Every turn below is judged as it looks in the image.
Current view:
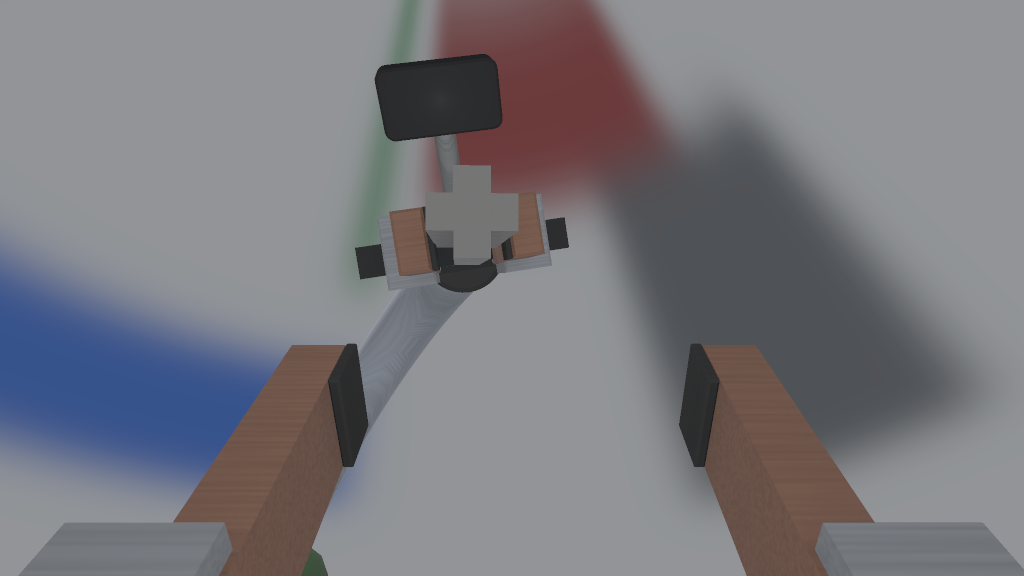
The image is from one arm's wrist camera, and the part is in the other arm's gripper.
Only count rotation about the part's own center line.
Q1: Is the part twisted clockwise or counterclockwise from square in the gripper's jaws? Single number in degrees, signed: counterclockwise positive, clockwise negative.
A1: -9

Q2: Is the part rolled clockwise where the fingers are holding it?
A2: Yes
